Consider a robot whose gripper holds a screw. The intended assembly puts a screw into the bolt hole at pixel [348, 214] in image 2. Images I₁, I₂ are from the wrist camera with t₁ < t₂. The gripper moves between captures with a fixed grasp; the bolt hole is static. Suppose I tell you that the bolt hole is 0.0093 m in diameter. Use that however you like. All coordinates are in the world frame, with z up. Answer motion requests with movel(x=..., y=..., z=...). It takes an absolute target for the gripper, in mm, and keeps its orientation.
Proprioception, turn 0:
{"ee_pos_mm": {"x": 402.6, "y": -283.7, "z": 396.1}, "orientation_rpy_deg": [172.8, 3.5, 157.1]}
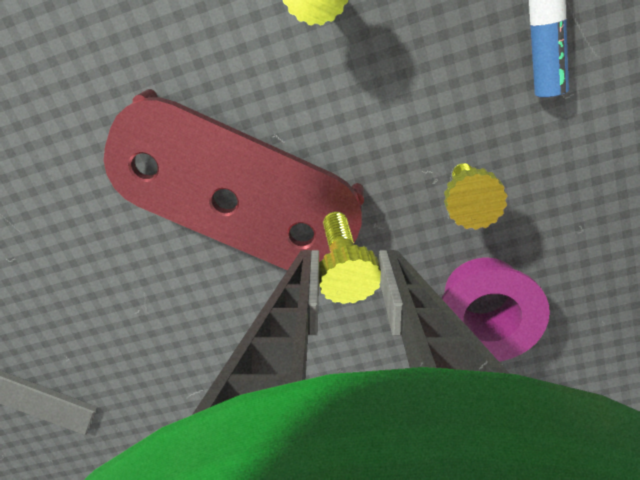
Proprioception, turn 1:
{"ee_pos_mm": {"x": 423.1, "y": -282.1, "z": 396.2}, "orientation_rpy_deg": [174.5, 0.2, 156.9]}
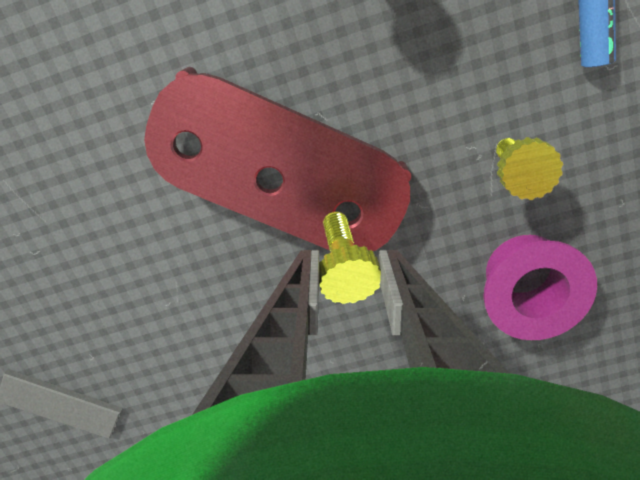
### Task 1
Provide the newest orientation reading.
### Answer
[174.5, 0.2, 156.9]
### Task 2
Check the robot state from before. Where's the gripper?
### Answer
{"x": 423.1, "y": -282.1, "z": 396.2}
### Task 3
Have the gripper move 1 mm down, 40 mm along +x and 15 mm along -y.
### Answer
movel(x=463.1, y=-297.1, z=395.2)
